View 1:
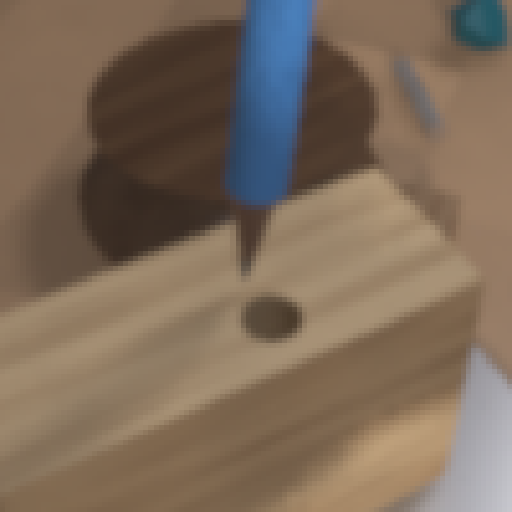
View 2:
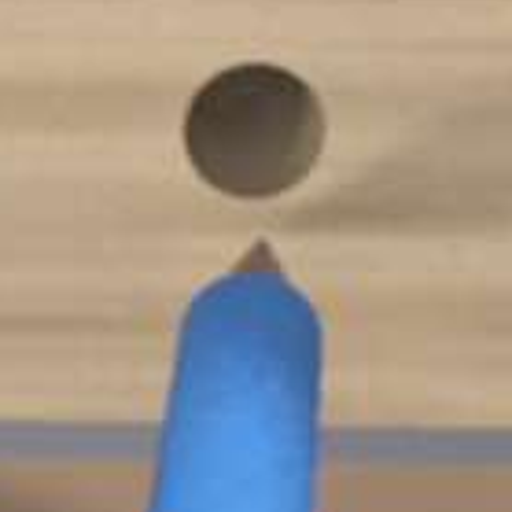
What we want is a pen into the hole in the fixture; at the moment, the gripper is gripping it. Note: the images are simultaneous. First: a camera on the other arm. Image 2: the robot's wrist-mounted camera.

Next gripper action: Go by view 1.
Swing the pen's back end 6° left and 5° toward the camera, pivoting on its leading end. Move the pen 4.7 mm right and 6.8 mm toward the camera. Then guide it straight in.
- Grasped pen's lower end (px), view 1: (244, 277)
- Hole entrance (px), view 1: (271, 318)
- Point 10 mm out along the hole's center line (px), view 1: (272, 276)
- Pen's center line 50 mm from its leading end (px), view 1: (278, 20)
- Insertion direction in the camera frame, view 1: [0.03, 0.68, 0.73]
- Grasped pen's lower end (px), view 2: (262, 245)
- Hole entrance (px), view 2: (254, 131)
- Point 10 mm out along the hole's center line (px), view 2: (267, 169)
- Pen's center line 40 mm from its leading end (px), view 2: (237, 457)
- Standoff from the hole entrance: 2.9 mm
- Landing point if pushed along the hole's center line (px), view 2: (258, 233)
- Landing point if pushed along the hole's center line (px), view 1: (244, 289)
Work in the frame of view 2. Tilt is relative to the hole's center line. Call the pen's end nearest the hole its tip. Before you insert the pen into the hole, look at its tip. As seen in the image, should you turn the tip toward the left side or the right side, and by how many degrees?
The left side, 8 degrees
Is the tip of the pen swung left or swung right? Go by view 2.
It's swung right.
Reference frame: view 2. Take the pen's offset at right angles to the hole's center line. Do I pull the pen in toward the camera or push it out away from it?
Pull it in toward the camera, 8.0 mm.
